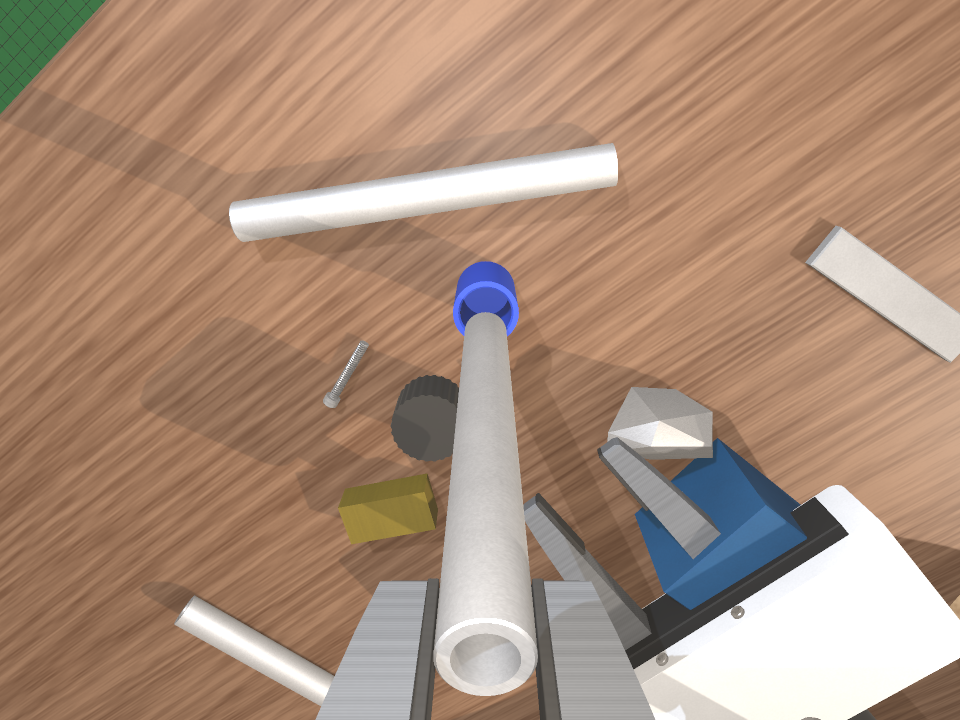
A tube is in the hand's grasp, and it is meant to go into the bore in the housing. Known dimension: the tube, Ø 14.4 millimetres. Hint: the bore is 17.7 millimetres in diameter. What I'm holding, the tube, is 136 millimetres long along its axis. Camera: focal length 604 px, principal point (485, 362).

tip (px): (485, 332)
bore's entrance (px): (485, 313)
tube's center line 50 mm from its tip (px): (485, 393)
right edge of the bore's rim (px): (511, 313)
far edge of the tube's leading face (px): (485, 351)
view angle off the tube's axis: 19.3°
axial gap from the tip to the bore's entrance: 1.6 mm
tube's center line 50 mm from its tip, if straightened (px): (485, 393)
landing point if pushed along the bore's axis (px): (485, 330)
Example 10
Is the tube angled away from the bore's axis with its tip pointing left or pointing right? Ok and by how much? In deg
0.0°
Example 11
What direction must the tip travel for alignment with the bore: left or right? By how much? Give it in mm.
right, 0.1 mm
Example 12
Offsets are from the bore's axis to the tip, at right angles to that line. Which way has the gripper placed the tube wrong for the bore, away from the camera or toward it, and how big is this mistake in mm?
Away from the camera, 6.3 mm.
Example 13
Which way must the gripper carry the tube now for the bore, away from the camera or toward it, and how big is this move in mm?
Toward the camera, 6.3 mm.
